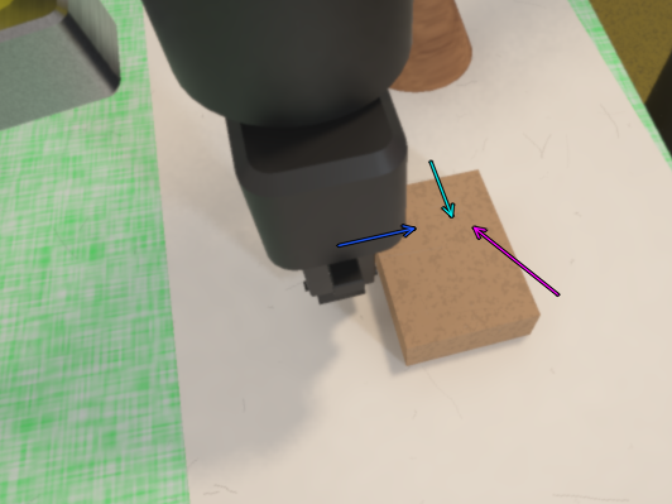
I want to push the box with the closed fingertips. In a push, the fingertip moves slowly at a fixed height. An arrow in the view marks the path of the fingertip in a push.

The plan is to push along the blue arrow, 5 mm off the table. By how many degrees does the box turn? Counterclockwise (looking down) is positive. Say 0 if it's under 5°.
-28
